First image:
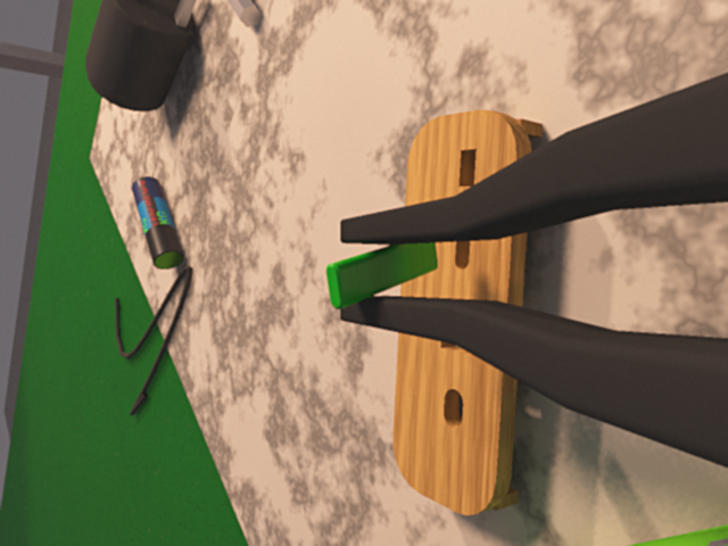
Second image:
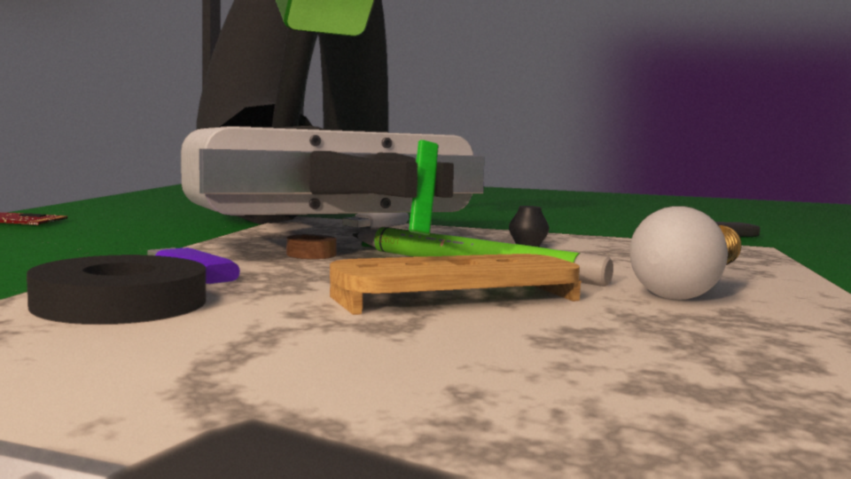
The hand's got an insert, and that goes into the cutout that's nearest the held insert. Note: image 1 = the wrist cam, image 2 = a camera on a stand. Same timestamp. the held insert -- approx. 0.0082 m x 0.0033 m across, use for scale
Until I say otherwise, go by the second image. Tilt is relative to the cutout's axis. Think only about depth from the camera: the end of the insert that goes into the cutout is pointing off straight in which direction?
Toward the camera
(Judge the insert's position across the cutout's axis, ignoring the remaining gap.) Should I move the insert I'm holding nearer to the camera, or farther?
I should move it nearer.
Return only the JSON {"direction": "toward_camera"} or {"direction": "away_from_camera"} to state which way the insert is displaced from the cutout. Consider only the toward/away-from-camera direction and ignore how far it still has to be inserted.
{"direction": "away_from_camera"}
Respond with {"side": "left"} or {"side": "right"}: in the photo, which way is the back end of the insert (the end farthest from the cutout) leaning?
{"side": "right"}
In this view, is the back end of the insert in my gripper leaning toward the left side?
No
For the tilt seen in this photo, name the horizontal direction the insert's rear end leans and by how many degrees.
Right, 3°
